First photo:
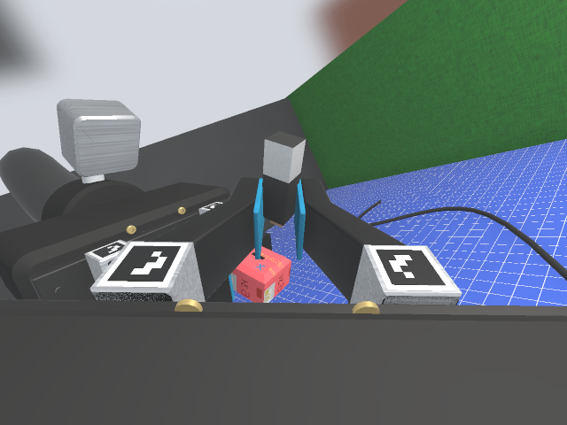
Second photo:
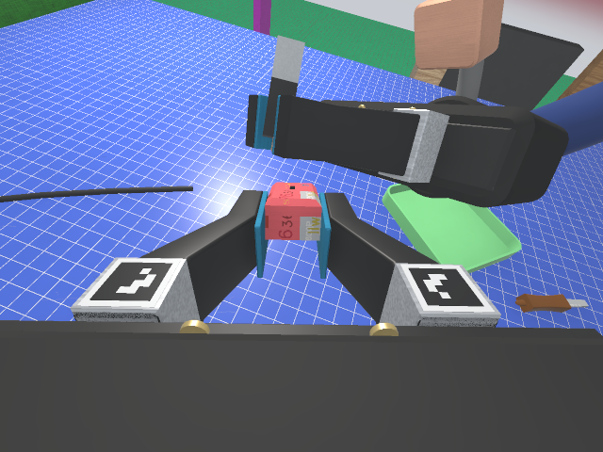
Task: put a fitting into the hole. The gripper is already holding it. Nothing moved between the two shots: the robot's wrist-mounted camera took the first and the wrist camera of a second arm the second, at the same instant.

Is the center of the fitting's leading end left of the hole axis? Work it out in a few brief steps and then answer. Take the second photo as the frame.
Tip at [272, 151], hole at [292, 187]
Gap along the axis ≈ 14.7 mm
Pushed straight in, it lands at [272, 185]
Its miss has a component of 19.8 px left
Scale that way ≈ 2.28 px/mm
Offset = 19.8 / 2.28 = 8.7 mm
Answer: Yes
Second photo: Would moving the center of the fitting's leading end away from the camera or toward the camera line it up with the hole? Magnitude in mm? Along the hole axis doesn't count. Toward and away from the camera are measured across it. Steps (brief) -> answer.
The second photo: tip at [272, 151], hole at [292, 187]
The first photo: tip at [276, 224], hole at [258, 256]
Let g be the gap along the axis, d the offset away from the second photo's camera, and s the offset to the right in the second photo
s ≈ -8.7 mm
In the second photo it looks 15.0 mm out along the axis: 0.98 g + 0.22 d + 0.01 s = 15.0
In the first photo it looks 8.0 mm across the axis (right is positive): 0.82 d - 0.57 s = 8.0
Solving: g = 14.6 mm, d = 3.7 mm
Answer: 3.7 mm toward
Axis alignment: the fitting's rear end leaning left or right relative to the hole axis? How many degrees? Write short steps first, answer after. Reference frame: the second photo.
Tip at [272, 151]
30 mm back along its center line: [285, 75]
If it were straight, that would be at [272, 72]
The difference has a component of 12.5 px right
At about 2.54 px/mm, that's 12.5 / 2.54 = 4.9 mm
Its rear end leans asin(4.9 / 30) = 9° that way, so its tip points left
Answer: 9 degrees right
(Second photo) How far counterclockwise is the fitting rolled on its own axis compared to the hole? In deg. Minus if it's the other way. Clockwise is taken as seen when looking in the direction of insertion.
+6
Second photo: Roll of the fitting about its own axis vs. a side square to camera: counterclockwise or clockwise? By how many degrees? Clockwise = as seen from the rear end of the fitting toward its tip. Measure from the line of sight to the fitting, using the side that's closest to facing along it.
Unclear from this view: probably between 4 degrees clockwise and 27 degrees counterclockwise. I'd look again from closer, or from another side.
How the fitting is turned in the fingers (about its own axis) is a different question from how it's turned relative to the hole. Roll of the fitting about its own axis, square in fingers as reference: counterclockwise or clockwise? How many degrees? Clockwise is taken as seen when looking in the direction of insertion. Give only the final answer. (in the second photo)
29 degrees clockwise
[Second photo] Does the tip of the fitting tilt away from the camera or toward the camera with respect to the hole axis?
Toward
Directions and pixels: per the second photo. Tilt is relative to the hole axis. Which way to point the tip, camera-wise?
Away from the camera.
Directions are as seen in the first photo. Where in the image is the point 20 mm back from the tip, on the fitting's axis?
[280, 188]
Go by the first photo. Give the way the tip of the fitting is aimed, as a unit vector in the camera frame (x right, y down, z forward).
[-0.09, 0.78, 0.61]
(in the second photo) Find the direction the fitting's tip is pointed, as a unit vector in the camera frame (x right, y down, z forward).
[-0.19, 0.96, 0.22]
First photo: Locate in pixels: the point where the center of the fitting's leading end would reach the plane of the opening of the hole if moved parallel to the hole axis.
[274, 250]
